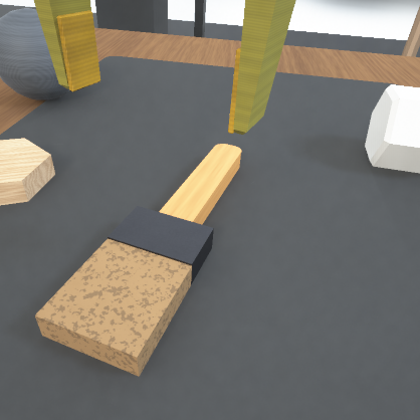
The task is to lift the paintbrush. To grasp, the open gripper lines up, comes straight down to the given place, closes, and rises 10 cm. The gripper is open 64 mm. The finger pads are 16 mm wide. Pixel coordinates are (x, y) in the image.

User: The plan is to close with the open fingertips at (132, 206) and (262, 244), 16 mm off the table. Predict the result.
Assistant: The fingers miss it, and close on air.
